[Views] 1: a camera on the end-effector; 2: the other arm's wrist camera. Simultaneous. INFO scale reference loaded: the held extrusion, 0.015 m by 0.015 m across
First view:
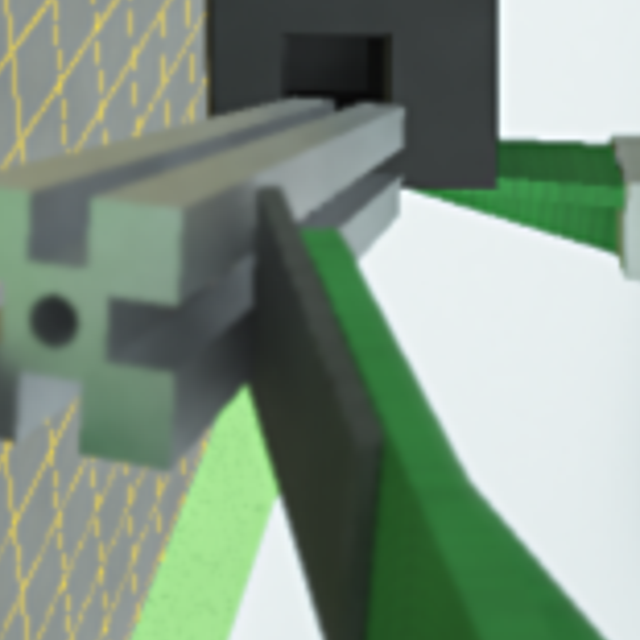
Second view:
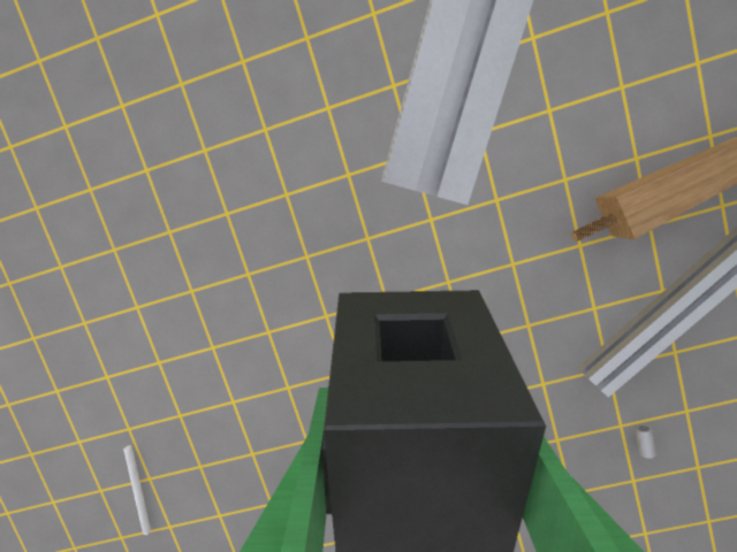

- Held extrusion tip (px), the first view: (346, 155)
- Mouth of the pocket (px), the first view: (335, 84)
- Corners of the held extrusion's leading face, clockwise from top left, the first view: (295, 97), (403, 106), (400, 215), (290, 204)
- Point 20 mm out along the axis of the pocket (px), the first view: (350, 127)
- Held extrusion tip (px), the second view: (420, 192)
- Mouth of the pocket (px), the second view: (415, 335)
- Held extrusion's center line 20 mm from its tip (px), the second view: (453, 81)
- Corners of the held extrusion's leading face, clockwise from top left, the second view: (381, 181), (450, 200), (467, 205), (384, 182)
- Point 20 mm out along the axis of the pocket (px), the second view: (418, 253)
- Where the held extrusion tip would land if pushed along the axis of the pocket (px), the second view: (414, 330)
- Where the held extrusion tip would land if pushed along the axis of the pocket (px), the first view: (323, 83)

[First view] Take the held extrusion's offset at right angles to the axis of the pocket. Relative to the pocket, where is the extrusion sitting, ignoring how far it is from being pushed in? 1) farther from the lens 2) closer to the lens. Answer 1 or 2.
2

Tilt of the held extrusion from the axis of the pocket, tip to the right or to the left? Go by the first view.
Right

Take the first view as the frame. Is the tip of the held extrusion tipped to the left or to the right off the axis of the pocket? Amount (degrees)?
Right, 8°

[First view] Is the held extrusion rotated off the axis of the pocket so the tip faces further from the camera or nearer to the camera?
Further

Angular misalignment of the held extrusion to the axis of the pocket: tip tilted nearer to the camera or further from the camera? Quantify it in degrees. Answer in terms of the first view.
Further, 20°

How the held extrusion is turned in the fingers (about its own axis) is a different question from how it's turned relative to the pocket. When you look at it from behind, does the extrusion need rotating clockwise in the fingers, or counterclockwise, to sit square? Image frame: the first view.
counterclockwise

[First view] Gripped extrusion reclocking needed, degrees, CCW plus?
+5°

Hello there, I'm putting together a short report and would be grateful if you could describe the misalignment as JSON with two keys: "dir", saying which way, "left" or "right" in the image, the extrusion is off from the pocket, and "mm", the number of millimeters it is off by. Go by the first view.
{"dir": "left", "mm": 1.8}

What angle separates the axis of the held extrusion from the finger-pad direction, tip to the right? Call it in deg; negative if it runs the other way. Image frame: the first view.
22
